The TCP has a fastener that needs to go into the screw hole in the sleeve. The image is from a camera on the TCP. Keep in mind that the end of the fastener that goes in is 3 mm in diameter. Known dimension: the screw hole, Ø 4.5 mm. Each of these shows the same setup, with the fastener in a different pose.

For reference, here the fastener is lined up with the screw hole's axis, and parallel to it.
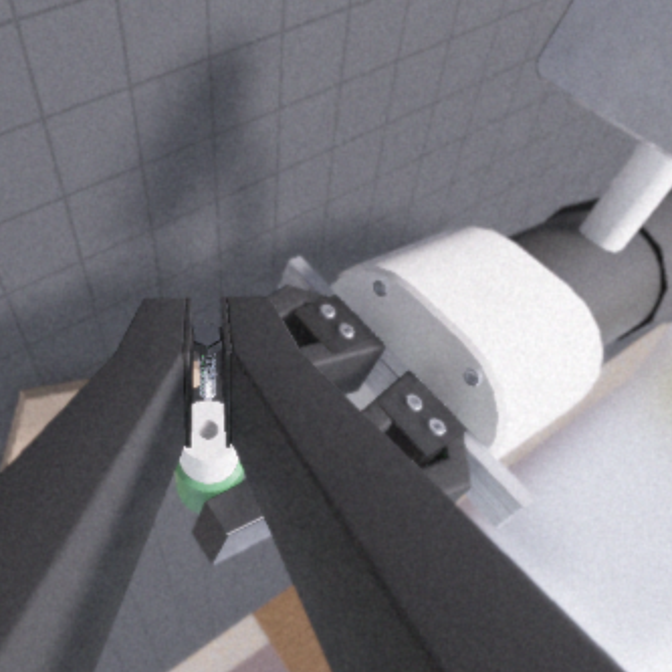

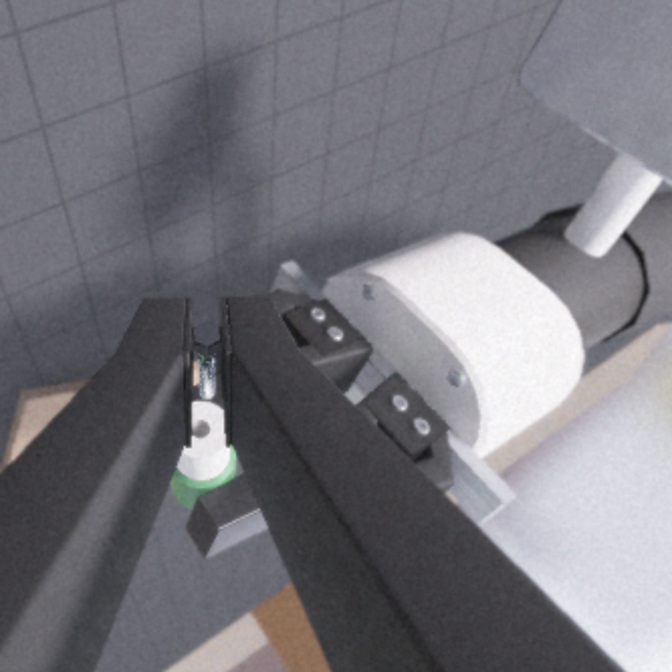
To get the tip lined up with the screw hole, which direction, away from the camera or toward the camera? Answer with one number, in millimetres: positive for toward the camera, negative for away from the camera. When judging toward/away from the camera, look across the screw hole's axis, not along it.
-2.8
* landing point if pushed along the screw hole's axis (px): (207, 440)

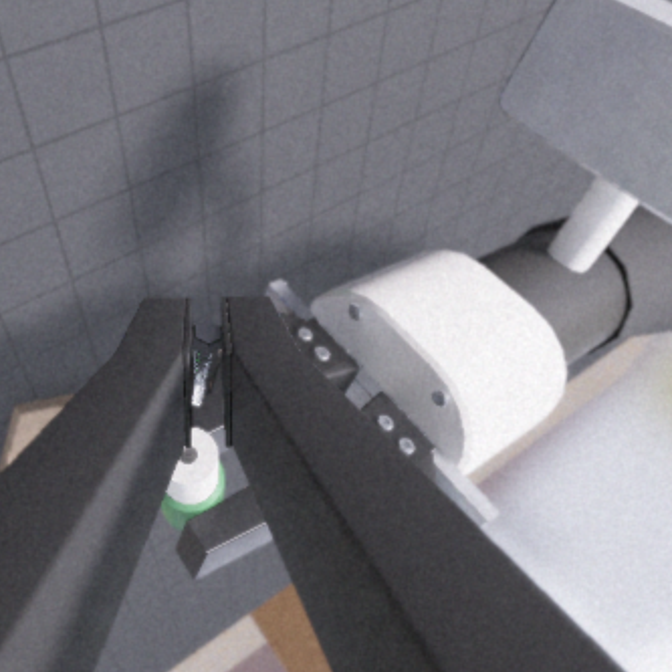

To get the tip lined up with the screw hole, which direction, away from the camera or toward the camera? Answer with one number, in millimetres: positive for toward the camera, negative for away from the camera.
-0.9
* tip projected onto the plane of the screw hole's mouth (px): (197, 458)

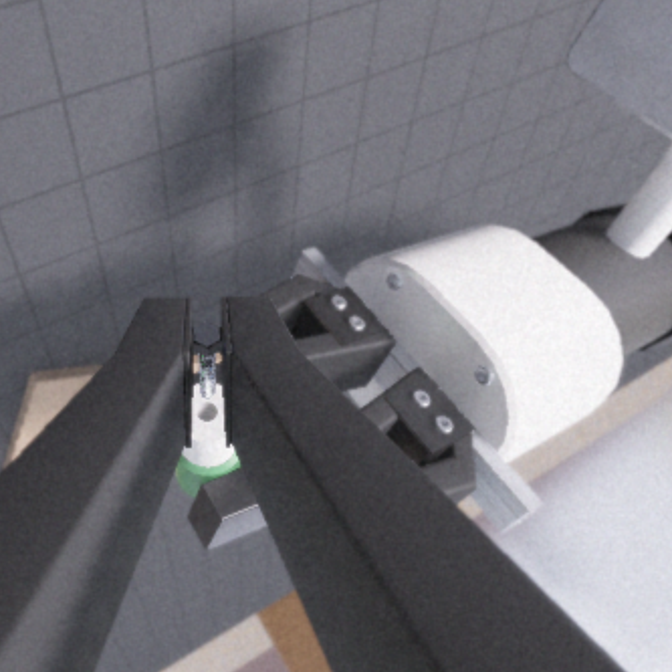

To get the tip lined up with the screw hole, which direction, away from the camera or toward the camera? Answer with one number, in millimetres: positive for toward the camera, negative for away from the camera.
-2.2
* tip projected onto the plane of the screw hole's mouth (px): (208, 421)

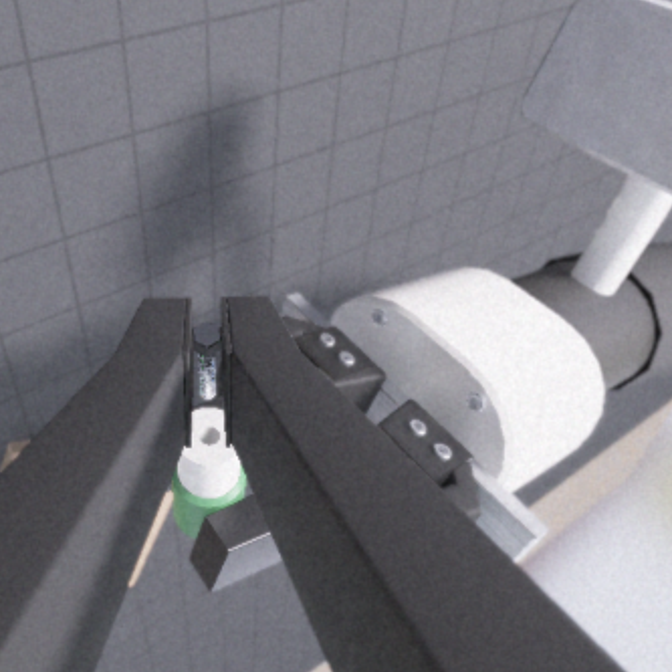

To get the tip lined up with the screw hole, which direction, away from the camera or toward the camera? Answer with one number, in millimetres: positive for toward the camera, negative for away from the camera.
+0.9
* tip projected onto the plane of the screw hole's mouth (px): (206, 431)

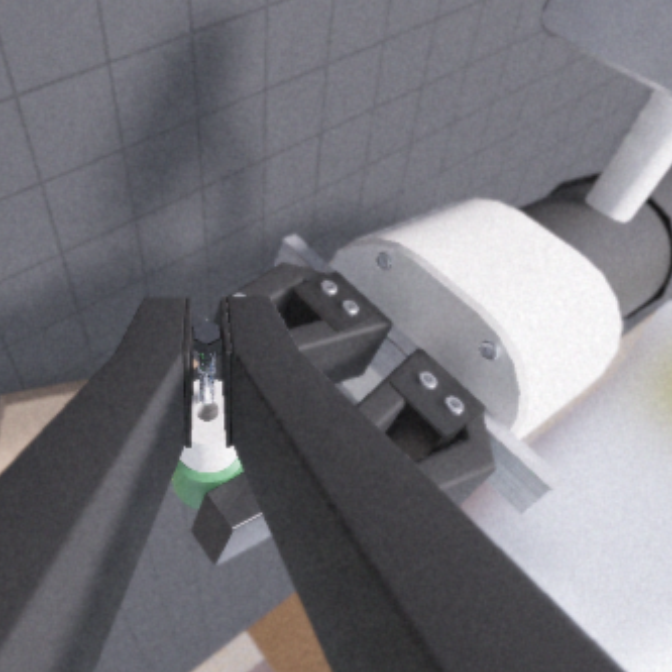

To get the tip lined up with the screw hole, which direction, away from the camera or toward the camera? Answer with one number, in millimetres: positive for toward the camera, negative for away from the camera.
+2.0
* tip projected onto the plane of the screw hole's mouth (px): (206, 401)
